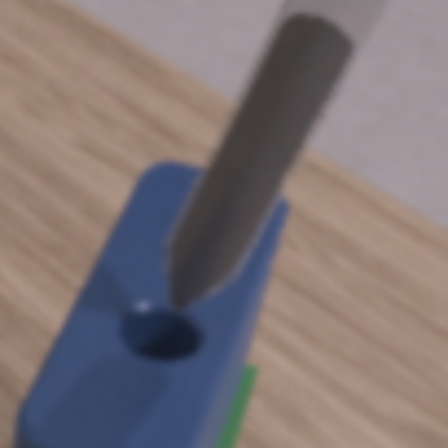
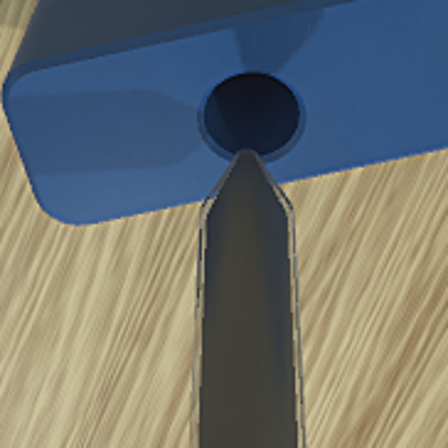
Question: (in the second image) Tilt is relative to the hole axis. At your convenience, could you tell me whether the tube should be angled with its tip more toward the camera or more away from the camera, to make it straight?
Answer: Away
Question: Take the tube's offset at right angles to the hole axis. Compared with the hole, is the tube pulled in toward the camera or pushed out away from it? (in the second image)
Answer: Pushed out
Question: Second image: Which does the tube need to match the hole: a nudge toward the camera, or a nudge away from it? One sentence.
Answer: It needs a nudge toward the camera.
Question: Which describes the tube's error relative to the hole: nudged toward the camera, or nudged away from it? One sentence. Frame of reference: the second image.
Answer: It's nudged away from the camera.
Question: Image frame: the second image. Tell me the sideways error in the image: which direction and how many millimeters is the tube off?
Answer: Left, 0.8 mm
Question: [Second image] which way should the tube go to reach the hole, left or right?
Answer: right
